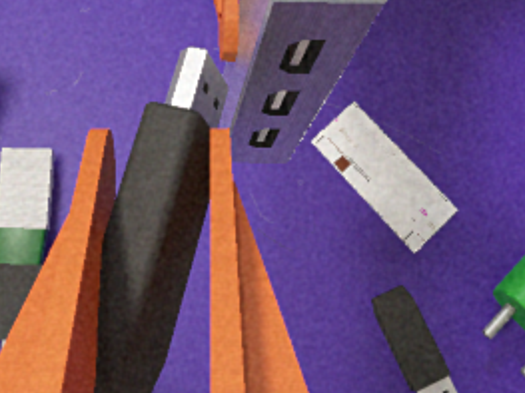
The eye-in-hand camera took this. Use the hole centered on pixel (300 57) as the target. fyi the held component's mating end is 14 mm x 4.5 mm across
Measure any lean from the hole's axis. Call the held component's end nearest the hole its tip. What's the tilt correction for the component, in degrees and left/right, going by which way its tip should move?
16° left
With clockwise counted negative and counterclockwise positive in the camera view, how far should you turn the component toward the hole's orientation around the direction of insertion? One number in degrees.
-18°
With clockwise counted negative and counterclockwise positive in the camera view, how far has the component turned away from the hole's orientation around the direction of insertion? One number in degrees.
+18°
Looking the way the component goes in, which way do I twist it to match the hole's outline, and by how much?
Clockwise, 18°
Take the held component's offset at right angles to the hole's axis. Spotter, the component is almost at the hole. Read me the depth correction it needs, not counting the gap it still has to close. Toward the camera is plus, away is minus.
-3.0 mm
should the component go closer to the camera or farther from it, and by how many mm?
farther from the camera, 3.0 mm
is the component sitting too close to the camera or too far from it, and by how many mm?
too close to the camera, 3.0 mm
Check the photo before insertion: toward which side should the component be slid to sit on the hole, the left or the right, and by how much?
The right, 14.0 mm
